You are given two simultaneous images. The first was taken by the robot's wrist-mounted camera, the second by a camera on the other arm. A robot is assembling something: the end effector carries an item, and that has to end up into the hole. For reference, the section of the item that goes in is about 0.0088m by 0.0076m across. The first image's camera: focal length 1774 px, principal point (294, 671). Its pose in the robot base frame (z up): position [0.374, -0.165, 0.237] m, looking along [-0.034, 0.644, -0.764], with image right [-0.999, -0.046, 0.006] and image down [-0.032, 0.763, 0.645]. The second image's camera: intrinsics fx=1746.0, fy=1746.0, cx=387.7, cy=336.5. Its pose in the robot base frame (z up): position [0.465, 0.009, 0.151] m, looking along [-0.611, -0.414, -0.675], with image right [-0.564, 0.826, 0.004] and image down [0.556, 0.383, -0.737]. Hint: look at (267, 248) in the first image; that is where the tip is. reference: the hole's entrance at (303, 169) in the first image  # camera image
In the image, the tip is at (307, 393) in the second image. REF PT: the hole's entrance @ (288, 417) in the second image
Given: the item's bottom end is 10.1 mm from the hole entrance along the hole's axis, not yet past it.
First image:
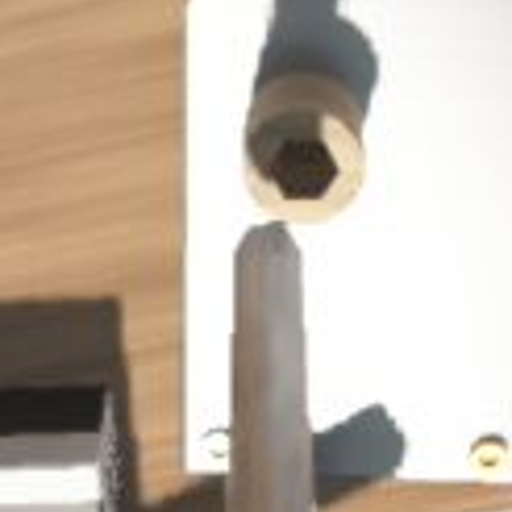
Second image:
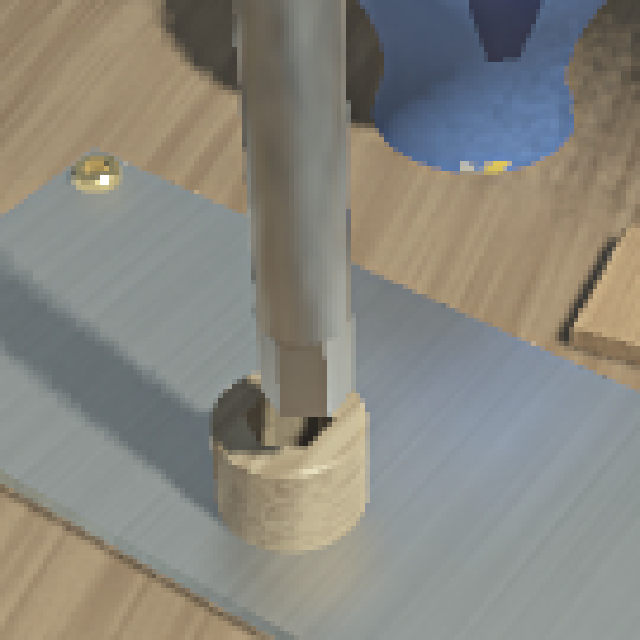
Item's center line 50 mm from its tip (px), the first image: (270, 469)
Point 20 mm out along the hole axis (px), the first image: (305, 243)
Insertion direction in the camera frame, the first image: [-0.01, -0.65, 0.76]
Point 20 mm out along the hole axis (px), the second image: (280, 266)
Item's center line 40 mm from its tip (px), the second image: (290, 25)
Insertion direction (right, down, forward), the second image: [0.00, 0.74, 0.68]
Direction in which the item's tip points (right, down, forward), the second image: [0.00, 0.75, 0.66]
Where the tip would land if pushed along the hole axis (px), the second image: (309, 467)
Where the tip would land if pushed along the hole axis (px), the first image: (268, 211)
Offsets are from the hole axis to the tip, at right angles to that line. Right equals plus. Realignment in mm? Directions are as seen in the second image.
-1.9 mm
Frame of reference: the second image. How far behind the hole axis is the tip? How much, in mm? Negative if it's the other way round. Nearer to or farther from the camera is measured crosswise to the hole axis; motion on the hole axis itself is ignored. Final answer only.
-7.0
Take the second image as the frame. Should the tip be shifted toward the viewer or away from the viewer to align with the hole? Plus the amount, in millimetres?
Away, 7.0 mm
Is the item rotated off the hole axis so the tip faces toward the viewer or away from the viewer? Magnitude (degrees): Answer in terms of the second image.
Toward, 1°
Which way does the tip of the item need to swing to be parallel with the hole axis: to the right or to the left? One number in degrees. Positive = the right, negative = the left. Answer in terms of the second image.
0
